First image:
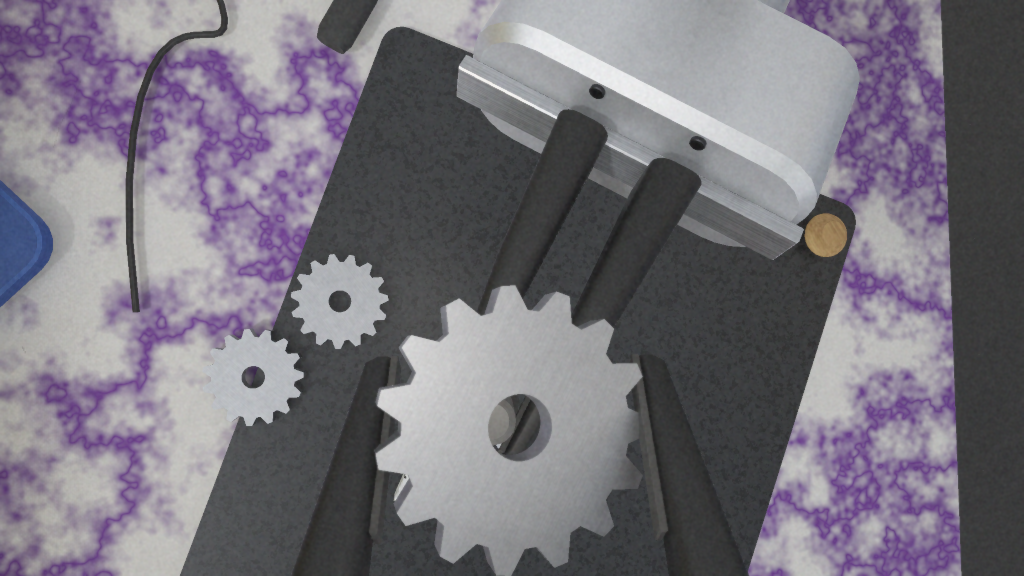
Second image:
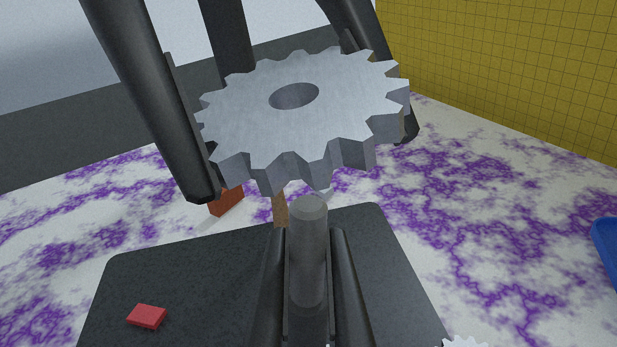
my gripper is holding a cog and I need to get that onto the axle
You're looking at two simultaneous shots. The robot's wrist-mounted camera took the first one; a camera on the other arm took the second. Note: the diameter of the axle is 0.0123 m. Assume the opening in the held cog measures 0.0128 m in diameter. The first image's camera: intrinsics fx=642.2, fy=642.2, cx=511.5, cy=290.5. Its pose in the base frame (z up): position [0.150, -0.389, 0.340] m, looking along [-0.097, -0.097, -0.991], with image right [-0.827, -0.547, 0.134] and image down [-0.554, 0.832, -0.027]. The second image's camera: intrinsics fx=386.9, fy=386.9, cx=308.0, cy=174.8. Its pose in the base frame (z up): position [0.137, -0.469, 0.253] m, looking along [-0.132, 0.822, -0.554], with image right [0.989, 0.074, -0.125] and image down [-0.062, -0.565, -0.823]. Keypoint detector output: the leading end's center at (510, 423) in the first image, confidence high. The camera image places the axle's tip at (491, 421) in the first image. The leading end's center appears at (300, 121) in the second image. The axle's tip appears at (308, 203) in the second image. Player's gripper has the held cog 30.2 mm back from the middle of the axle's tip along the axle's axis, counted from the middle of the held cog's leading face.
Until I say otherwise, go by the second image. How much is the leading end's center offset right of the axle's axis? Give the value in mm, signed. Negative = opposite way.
-2.5

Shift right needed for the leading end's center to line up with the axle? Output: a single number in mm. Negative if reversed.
+2.5

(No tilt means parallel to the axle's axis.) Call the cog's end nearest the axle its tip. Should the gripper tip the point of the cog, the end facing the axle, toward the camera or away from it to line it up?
Toward the camera

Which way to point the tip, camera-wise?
Toward the camera.

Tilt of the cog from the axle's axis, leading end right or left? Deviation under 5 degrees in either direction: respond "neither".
right

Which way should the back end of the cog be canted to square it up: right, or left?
It should be canted right.

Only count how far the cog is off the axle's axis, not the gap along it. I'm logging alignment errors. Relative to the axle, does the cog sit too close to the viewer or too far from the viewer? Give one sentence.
It sits too close to the viewer.

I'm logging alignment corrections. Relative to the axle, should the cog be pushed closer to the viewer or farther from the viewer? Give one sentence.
It should be pushed farther from the viewer.
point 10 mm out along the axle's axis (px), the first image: (490, 426)
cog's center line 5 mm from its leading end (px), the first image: (516, 425)
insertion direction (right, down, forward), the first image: [-0.01, 0.09, 1.00]
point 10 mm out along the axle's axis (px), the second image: (308, 176)
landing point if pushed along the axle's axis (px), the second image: (300, 212)
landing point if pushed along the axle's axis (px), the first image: (509, 409)

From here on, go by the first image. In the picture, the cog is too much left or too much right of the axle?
Too much right

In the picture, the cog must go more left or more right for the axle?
More left

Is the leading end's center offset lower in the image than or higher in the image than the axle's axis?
higher

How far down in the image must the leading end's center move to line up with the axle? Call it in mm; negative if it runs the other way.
+2.9
